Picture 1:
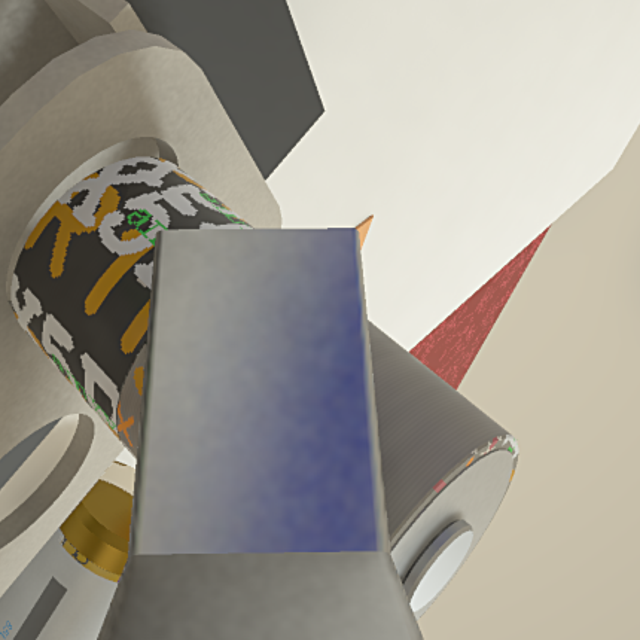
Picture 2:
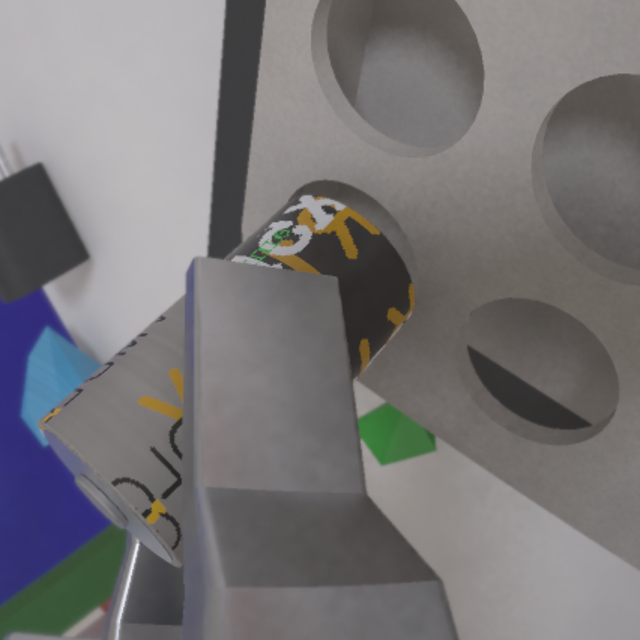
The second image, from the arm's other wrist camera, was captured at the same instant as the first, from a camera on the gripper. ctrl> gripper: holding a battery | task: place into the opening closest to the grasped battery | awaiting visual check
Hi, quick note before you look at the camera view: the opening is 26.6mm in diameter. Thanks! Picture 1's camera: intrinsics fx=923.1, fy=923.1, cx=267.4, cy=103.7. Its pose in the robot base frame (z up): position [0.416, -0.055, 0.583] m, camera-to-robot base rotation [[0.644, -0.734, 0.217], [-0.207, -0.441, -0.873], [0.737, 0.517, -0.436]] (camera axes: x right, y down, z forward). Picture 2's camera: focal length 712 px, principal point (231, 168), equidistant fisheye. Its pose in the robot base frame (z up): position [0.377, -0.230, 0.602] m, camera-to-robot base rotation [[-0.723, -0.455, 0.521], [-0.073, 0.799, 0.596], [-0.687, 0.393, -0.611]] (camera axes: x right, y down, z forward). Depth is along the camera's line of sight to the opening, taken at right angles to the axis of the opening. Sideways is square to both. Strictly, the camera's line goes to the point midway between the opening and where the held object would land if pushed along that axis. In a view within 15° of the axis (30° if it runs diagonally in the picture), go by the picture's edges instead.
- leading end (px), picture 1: (107, 250)
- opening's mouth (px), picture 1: (98, 230)
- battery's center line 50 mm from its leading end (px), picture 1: (430, 560)
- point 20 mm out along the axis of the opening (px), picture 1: (217, 334)
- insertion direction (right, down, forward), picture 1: [-0.74, -0.52, 0.44]
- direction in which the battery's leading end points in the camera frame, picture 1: [-0.67, -0.45, 0.59]
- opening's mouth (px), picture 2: (347, 257)
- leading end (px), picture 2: (344, 263)
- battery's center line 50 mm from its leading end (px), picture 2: (105, 498)
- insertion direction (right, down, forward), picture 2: [0.69, -0.39, 0.61]
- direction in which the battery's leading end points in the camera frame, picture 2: [0.67, -0.54, 0.51]
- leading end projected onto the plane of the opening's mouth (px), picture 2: (353, 256)
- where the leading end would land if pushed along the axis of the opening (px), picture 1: (95, 239)
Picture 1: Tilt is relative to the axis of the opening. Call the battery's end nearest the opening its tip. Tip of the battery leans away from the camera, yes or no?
Yes
